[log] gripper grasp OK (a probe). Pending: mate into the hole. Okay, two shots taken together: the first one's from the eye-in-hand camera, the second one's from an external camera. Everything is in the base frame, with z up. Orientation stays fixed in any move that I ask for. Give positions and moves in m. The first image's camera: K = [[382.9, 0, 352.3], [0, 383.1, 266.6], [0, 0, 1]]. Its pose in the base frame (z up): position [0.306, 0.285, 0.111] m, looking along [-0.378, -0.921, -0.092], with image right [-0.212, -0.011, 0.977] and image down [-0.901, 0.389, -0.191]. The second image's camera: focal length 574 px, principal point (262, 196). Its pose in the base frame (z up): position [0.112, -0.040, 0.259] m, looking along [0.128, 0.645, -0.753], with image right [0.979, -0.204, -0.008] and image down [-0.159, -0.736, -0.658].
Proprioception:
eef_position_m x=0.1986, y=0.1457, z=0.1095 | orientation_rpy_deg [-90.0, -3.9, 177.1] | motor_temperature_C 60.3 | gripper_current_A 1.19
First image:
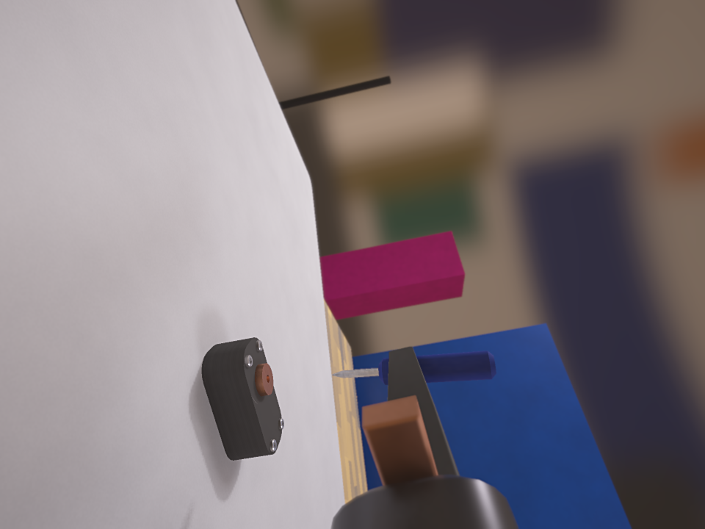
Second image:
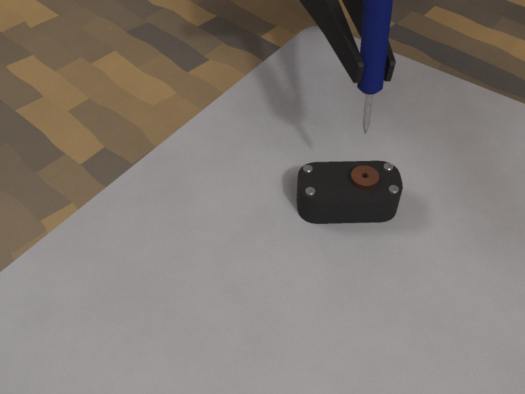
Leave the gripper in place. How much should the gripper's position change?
x=0.0000, y=0.0000, z=0.0000
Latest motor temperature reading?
60.3 C
